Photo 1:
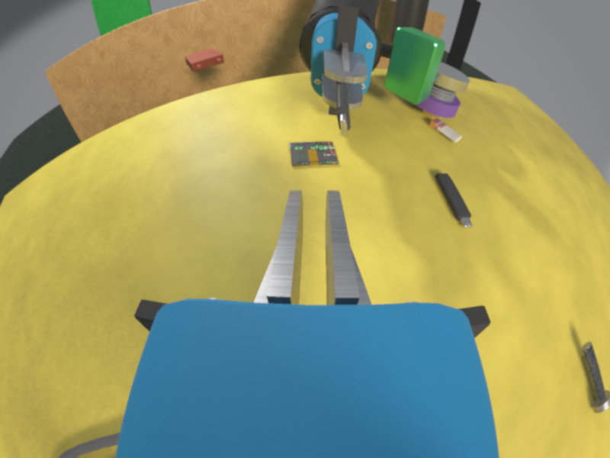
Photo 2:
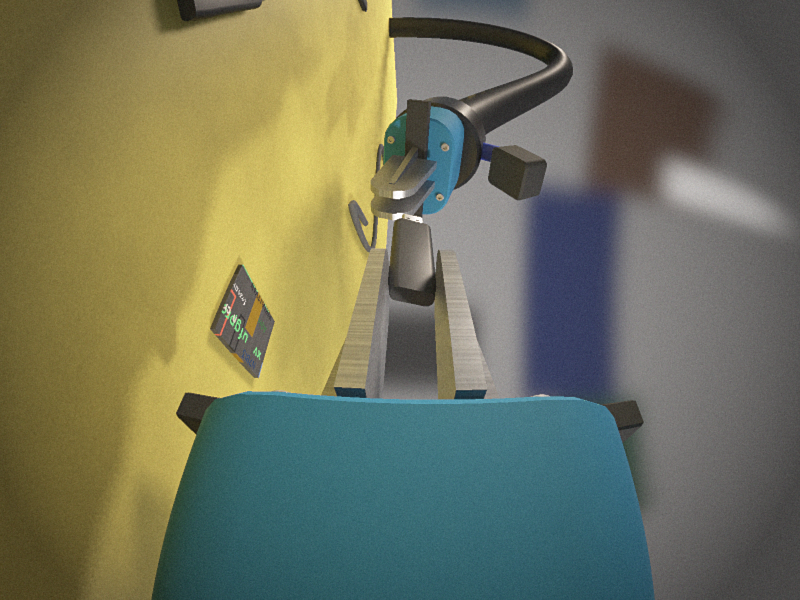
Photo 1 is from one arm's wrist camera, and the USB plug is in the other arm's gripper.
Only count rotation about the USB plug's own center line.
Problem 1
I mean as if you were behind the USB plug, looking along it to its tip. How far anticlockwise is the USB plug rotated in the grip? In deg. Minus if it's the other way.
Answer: -15
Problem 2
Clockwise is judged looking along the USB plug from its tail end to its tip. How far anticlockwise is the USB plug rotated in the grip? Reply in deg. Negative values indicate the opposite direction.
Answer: -15
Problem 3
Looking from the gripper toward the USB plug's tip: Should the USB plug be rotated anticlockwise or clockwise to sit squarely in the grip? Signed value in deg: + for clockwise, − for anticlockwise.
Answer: -15
